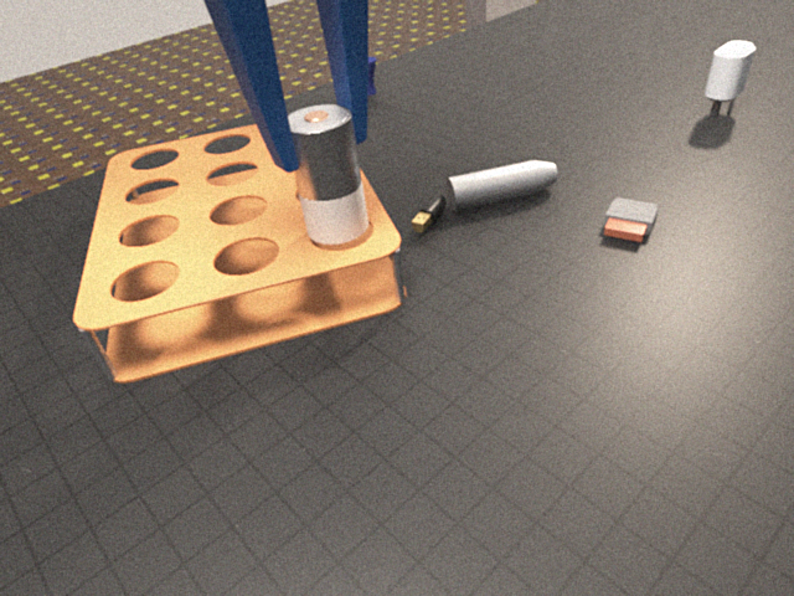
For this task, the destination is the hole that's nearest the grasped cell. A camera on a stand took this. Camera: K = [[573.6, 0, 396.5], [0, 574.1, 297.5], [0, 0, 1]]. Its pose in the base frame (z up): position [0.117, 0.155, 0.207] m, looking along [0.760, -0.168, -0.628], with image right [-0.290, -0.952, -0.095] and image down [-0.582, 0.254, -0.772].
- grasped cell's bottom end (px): (338, 227)
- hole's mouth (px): (341, 232)
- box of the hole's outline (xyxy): [309, 215, 373, 251]
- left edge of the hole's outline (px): (309, 238)
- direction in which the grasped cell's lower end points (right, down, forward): [0.10, 0.77, 0.63]
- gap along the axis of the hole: 3 mm
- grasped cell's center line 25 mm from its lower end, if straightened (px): (330, 185)
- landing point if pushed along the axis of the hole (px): (339, 232)
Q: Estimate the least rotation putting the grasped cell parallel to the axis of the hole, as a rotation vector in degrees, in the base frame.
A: [0, 0, 0]
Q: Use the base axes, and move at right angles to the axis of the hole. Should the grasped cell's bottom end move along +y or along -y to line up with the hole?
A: -y
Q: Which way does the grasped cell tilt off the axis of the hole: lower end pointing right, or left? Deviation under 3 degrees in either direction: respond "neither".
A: neither
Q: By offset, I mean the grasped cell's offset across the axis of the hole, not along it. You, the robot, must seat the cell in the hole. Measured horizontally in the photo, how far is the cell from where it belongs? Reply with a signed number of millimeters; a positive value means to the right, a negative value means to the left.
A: -1 mm
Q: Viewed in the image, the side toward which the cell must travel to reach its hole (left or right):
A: Right
